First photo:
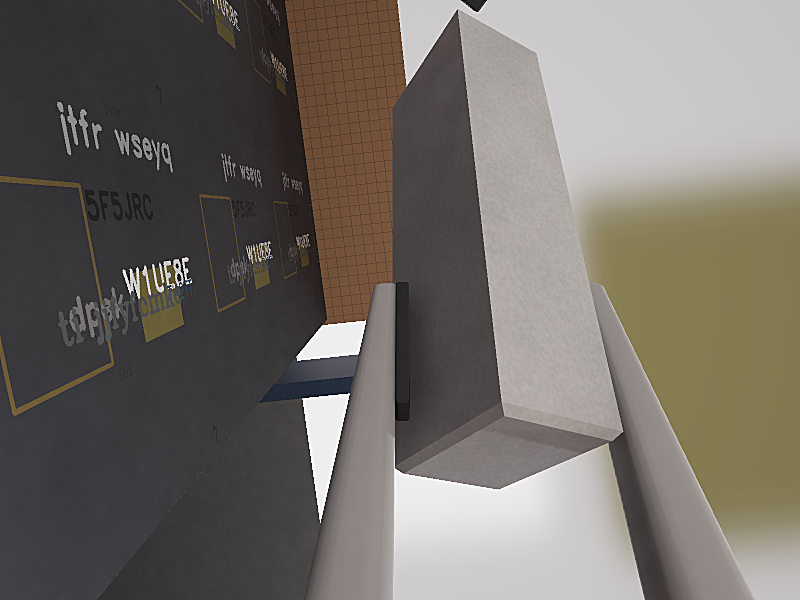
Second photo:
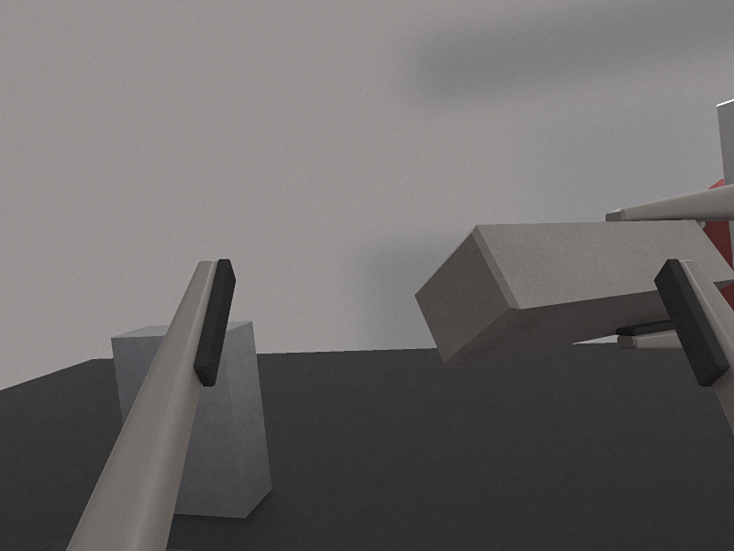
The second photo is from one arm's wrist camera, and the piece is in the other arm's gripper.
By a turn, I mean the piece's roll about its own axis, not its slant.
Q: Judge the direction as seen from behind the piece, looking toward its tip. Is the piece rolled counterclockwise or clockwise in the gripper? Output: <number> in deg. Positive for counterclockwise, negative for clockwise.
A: -29
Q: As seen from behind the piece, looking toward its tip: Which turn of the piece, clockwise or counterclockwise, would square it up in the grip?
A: counterclockwise
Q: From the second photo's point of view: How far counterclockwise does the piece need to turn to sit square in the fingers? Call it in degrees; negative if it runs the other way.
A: -29
